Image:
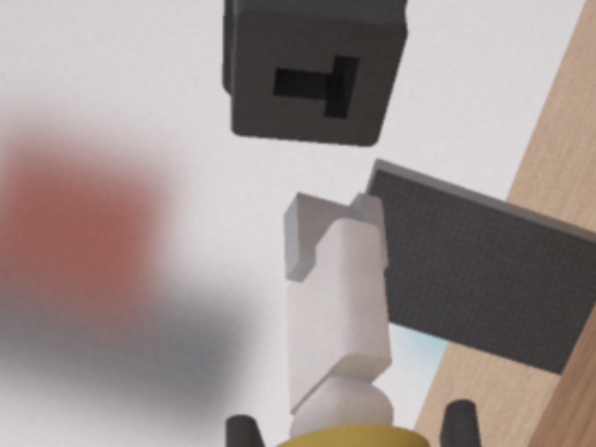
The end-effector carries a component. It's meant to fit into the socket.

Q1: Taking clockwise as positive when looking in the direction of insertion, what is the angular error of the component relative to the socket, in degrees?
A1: 16°
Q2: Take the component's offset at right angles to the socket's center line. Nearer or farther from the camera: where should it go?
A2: nearer
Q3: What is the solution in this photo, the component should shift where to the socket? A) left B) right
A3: A
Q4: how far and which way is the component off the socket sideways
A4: 0.9 mm right
